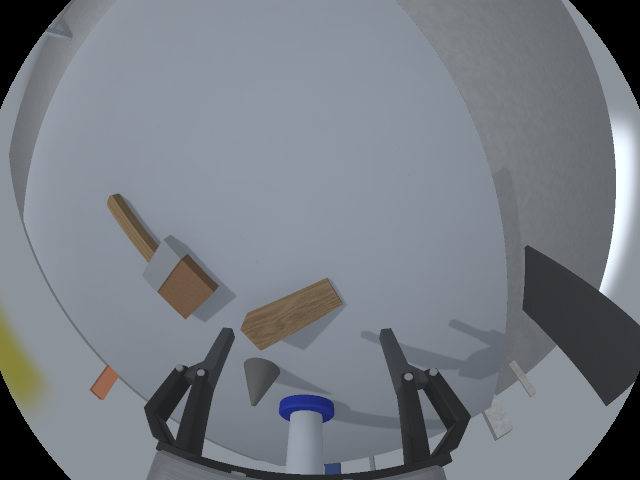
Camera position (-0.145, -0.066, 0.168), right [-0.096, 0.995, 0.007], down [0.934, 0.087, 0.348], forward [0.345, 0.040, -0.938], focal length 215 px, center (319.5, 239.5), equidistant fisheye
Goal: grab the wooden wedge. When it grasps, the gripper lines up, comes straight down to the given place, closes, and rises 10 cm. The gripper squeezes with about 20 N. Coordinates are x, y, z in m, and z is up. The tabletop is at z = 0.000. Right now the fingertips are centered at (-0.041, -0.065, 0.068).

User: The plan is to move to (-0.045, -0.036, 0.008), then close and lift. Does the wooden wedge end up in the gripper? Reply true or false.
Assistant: false

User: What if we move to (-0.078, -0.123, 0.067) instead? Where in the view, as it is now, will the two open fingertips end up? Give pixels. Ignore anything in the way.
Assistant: (154, 273) and (293, 279)

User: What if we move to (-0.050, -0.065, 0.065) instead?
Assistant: (233, 320) and (382, 320)

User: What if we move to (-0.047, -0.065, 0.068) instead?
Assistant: (232, 326) and (382, 326)
